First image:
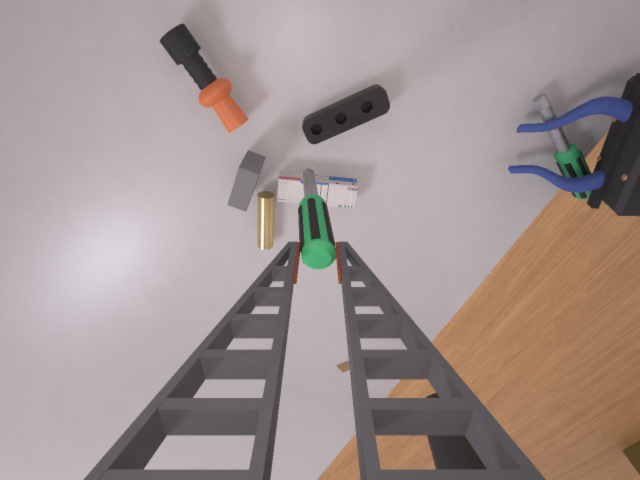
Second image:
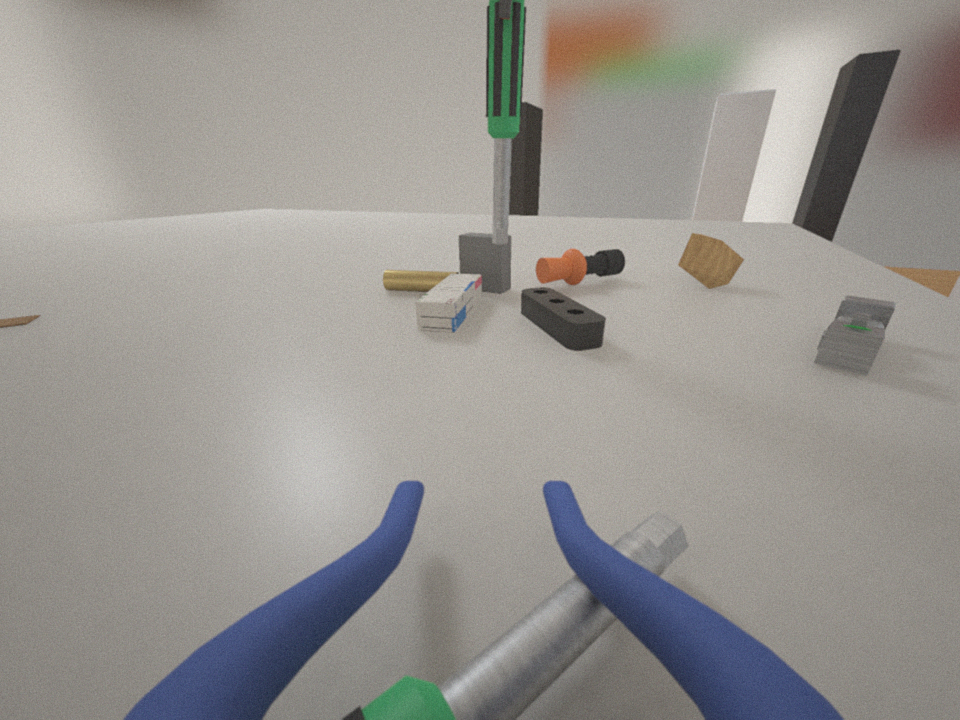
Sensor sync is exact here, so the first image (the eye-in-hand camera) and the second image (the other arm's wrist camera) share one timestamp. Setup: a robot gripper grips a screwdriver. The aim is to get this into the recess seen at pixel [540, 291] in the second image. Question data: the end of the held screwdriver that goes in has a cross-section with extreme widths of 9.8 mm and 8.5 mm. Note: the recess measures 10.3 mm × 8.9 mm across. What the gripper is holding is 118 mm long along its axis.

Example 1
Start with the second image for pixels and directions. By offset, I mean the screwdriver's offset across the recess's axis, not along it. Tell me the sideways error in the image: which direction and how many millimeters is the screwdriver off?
Left, 26.7 mm
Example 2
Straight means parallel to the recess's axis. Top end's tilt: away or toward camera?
toward
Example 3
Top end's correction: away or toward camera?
away
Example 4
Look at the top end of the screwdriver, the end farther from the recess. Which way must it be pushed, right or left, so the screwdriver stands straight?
Left
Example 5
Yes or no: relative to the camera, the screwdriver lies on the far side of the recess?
Yes
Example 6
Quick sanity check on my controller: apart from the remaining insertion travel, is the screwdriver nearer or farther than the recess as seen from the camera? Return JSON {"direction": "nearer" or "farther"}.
{"direction": "farther"}
